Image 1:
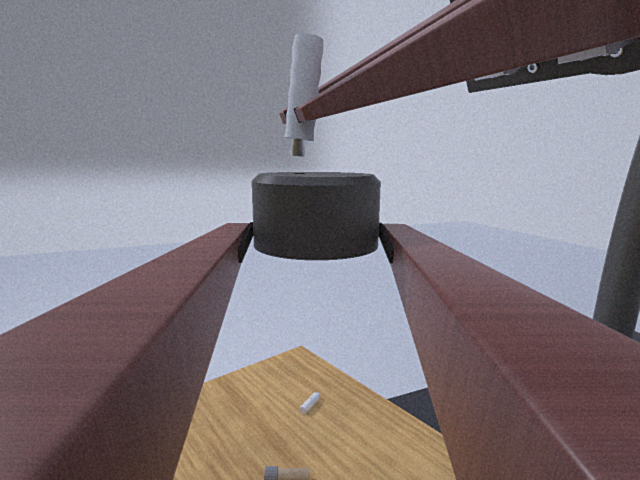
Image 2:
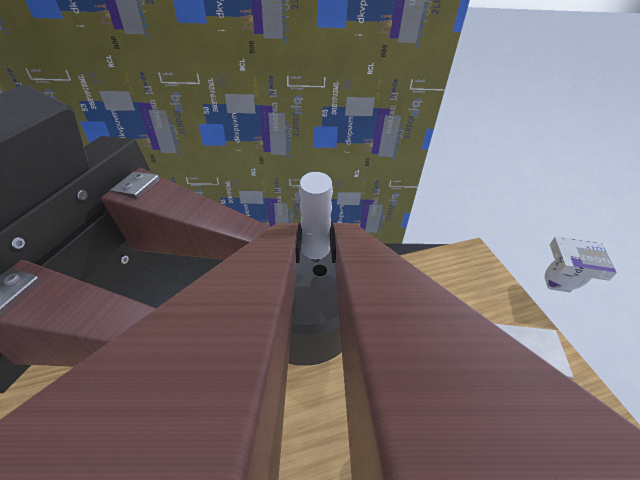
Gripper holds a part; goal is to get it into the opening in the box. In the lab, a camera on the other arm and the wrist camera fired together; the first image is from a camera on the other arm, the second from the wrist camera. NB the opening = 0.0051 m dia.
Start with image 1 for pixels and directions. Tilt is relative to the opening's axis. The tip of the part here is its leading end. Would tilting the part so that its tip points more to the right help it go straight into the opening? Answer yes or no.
yes

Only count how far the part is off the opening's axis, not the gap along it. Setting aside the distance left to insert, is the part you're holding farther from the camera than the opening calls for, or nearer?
Nearer
